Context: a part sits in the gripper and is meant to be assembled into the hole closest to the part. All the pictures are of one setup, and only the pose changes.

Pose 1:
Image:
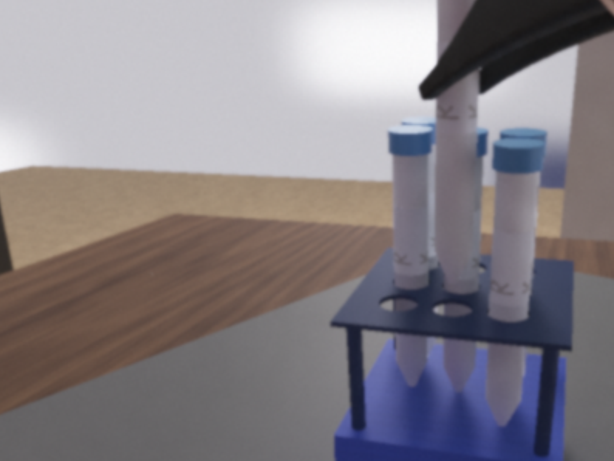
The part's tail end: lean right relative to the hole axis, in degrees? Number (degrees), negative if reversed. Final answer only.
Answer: 0.0
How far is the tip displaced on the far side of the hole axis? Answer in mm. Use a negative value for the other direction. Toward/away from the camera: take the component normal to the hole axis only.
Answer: 0.0
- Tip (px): x=452, y=281
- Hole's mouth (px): x=452, y=307
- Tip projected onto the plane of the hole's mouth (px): x=452, y=307

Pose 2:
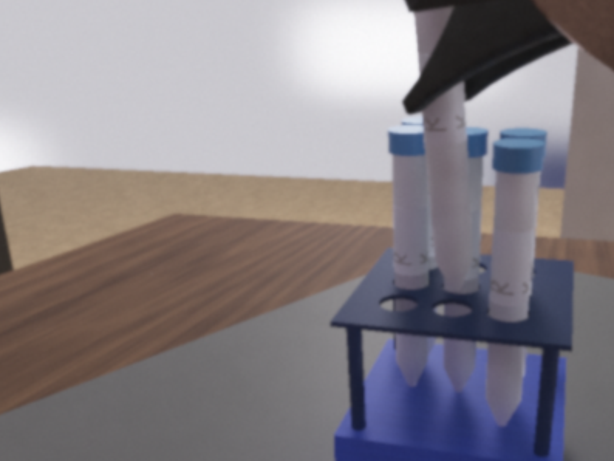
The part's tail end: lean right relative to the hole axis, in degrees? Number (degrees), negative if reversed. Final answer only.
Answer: -4.9
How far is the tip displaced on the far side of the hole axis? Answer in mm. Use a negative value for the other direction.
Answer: -1.6
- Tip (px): x=456, y=289
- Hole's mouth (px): x=452, y=307
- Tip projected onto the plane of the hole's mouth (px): x=455, y=309

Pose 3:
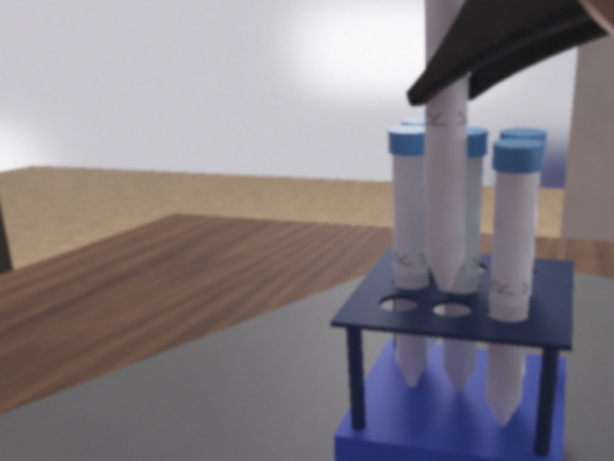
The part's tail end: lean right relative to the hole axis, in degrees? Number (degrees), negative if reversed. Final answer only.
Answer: -0.4
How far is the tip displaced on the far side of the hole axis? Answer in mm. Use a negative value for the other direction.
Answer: -3.6
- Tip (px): x=444, y=289
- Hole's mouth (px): x=452, y=307
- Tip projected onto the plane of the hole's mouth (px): x=444, y=312

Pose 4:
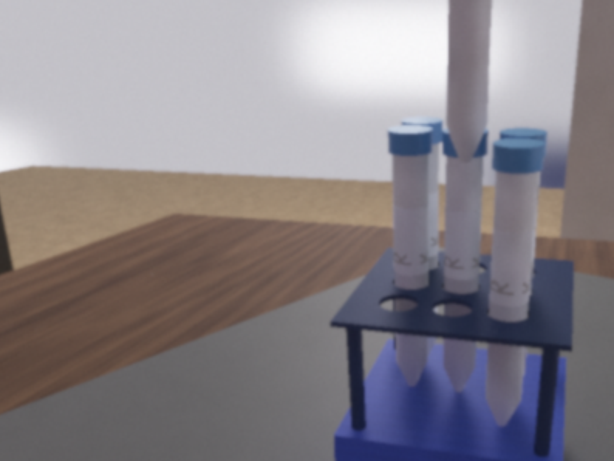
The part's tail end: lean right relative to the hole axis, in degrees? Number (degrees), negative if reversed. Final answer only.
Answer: 0.1
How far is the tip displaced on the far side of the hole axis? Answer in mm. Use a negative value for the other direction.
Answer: 1.5
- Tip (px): x=465, y=161
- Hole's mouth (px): x=452, y=307
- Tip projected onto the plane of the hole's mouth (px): x=461, y=305

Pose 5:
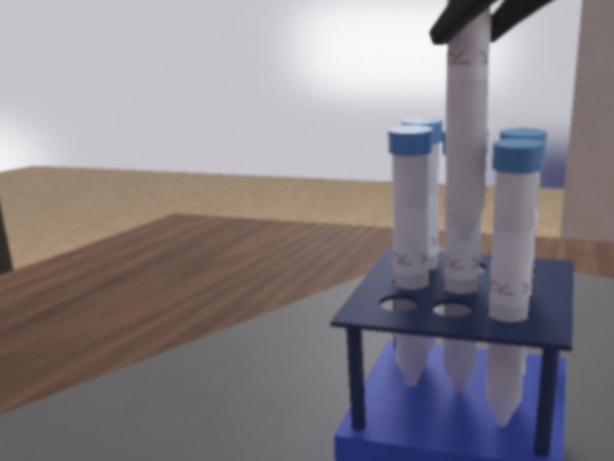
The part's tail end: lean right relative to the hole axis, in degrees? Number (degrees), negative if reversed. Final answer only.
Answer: -0.5
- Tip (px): x=464, y=240
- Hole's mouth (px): x=452, y=307
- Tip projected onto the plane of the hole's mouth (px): x=462, y=307

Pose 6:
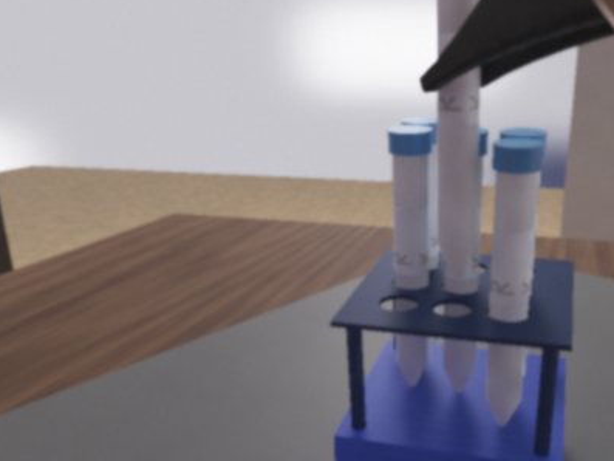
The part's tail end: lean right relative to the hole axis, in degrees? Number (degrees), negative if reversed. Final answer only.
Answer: -1.0
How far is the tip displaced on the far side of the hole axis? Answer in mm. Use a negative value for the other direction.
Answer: -1.6
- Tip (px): x=457, y=277
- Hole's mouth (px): x=452, y=307
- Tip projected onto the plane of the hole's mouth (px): x=456, y=309

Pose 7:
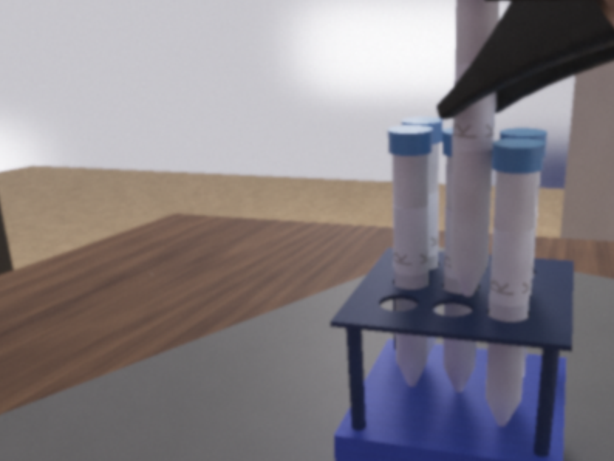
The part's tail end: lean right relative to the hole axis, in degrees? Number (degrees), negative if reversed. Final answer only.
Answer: 0.0
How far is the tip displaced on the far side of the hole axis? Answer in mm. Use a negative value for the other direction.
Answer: 3.3
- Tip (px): x=468, y=294
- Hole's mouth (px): x=452, y=307
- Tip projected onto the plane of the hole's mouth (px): x=467, y=303

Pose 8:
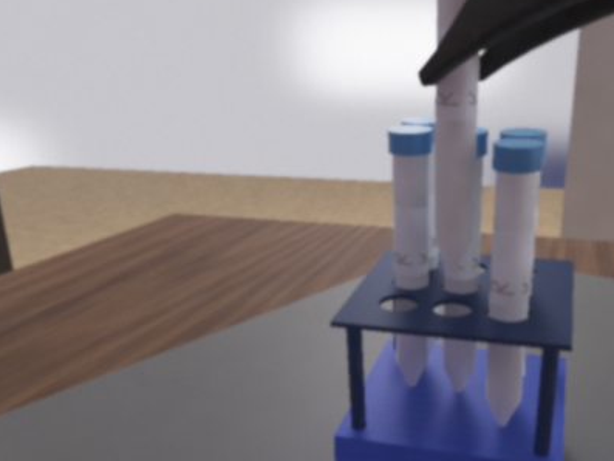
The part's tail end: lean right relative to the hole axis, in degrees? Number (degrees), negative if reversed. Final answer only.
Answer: 0.0
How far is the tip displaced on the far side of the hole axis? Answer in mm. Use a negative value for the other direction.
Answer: 0.0
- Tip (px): x=452, y=271
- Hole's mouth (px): x=452, y=307
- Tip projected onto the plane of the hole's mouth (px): x=452, y=307
